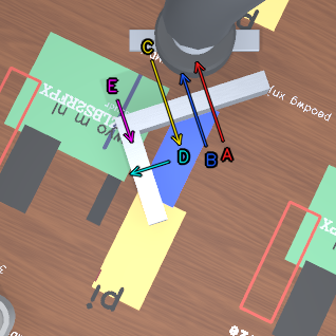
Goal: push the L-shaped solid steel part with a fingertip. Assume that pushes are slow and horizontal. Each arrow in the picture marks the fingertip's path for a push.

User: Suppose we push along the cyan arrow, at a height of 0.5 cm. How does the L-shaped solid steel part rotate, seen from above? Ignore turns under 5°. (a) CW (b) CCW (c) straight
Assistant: a
